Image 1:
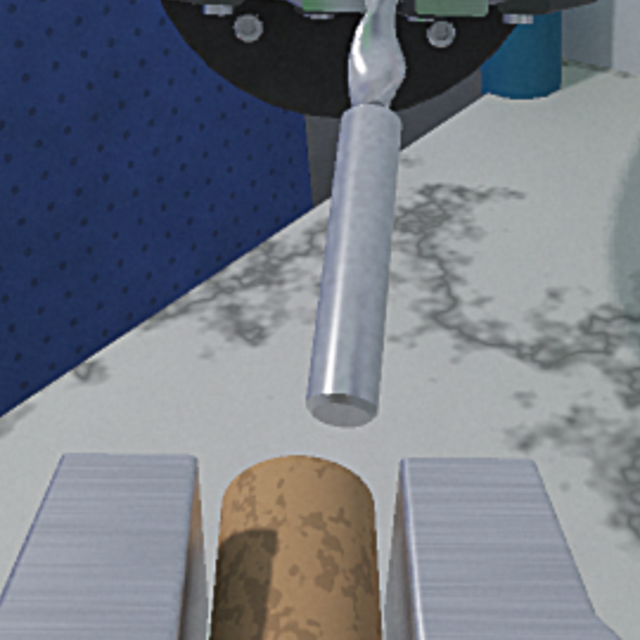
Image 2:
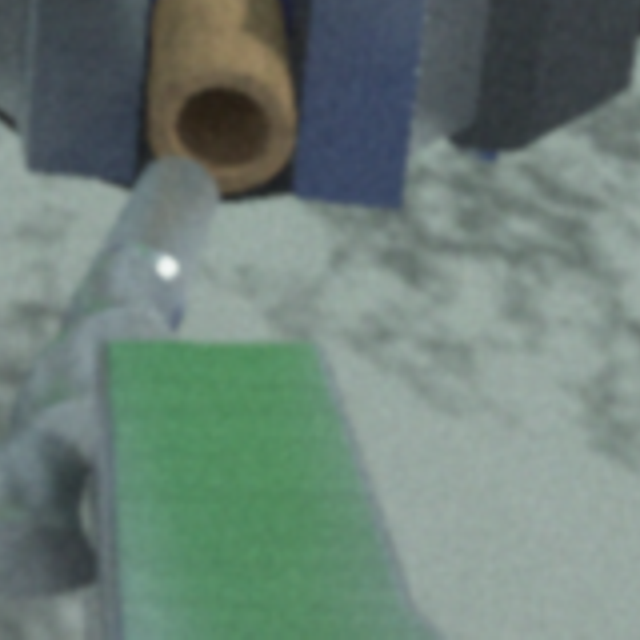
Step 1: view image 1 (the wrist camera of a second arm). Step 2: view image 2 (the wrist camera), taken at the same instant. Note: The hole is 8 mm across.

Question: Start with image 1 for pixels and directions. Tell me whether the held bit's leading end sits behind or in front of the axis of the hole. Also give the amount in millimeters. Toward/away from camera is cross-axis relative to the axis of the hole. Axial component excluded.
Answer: behind, 0.6 mm
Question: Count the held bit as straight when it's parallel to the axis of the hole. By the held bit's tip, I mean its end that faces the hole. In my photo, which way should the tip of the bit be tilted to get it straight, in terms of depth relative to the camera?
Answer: Toward the camera
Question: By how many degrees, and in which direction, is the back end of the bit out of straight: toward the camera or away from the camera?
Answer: 21.4°, toward the camera
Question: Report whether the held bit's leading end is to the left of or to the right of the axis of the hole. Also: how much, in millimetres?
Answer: right, 3.6 mm
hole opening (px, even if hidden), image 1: (298, 505)
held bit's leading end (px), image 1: (340, 415)
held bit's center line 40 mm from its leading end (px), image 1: (376, 71)
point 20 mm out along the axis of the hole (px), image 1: (301, 332)
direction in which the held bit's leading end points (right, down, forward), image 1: [-0.11, 0.76, -0.64]
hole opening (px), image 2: (221, 130)
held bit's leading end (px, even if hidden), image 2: (177, 197)
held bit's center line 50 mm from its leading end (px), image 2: (96, 380)
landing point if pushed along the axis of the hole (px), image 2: (177, 131)
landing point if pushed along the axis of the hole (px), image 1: (343, 510)
